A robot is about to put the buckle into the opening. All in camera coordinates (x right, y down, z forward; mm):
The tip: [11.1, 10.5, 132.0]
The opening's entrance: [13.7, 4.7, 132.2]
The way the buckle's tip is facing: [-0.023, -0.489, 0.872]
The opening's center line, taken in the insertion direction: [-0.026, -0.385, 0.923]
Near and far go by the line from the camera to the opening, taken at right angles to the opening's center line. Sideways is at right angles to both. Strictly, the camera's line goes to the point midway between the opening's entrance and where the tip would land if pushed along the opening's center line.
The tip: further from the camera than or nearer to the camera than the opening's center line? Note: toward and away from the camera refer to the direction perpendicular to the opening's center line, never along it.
Further
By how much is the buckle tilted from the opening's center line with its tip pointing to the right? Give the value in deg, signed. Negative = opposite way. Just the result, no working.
1.9
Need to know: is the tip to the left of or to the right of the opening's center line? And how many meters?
0.0040 m left
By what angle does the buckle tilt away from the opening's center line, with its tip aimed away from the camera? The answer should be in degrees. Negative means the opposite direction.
-6.4
